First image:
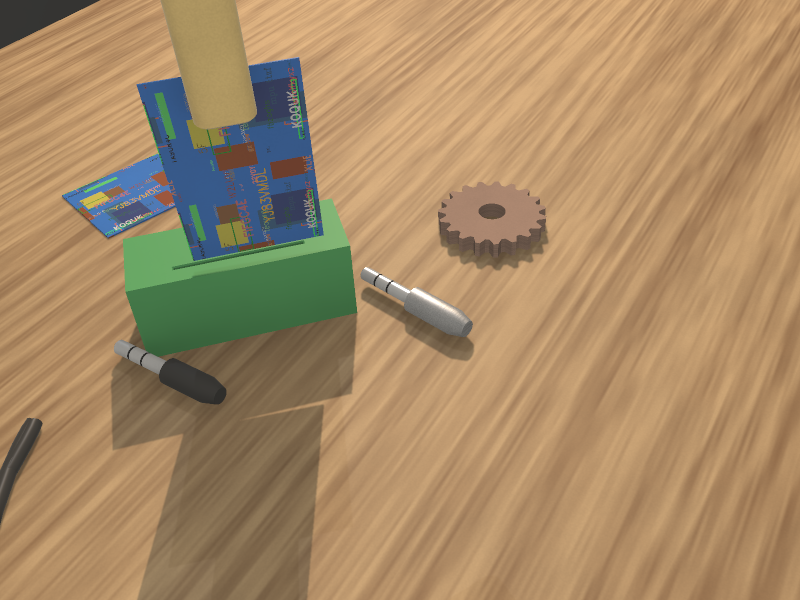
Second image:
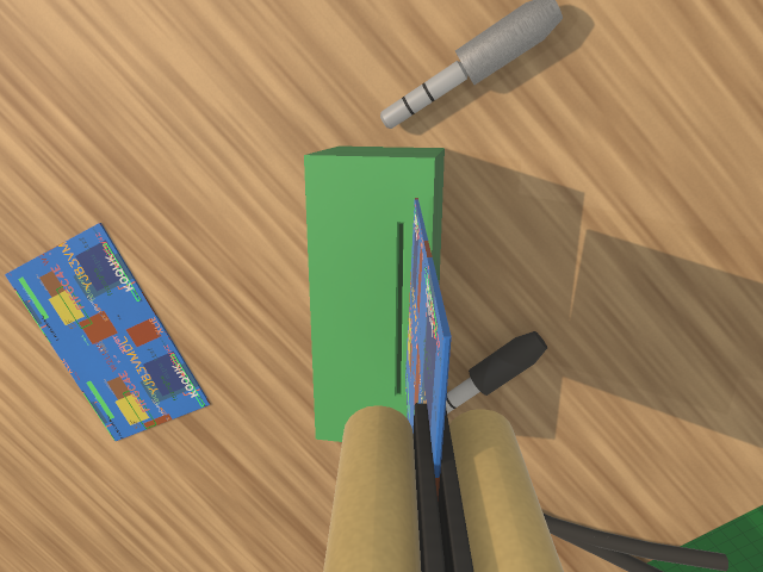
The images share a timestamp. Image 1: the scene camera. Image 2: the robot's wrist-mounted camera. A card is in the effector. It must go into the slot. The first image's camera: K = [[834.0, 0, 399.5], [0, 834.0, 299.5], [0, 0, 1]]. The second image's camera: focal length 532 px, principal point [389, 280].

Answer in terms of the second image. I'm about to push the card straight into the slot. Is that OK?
No. Tilt the card's rear end 9° to the left, pivoting on its tip. Move the card 0.8 mm to the left and 9.4 mm away from the viewer. Then guide it straight in.
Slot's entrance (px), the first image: [239, 255]
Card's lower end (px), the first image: [259, 247]
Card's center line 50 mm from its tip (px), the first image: [237, 154]
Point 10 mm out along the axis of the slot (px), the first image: [234, 235]
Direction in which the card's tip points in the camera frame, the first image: [0.02, 0.63, 0.77]
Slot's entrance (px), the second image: [399, 313]
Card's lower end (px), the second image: [411, 292]
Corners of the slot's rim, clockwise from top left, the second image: [398, 227], [403, 227], [400, 392], [396, 391]
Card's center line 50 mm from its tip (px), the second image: [419, 383]
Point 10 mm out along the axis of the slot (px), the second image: [394, 326]
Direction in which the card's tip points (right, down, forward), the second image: [0.01, -0.33, 0.94]
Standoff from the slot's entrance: 4.6 mm
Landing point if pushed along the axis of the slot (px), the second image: [413, 287]
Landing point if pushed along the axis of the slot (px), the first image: [260, 256]
